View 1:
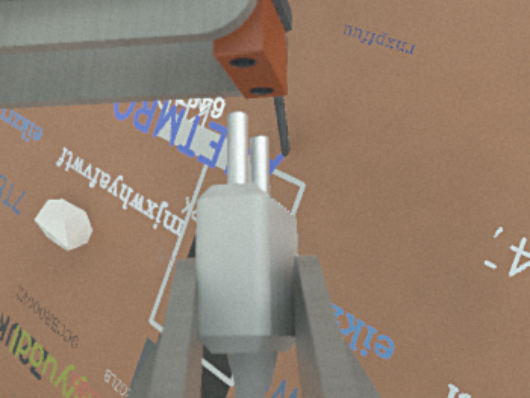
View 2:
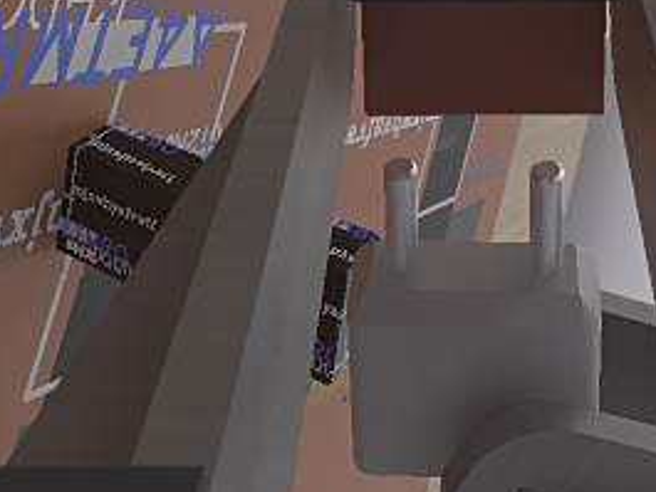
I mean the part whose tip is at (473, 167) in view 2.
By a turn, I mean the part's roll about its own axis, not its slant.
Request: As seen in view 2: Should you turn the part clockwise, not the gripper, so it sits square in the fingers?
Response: No
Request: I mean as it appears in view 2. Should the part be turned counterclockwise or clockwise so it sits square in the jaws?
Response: Counterclockwise
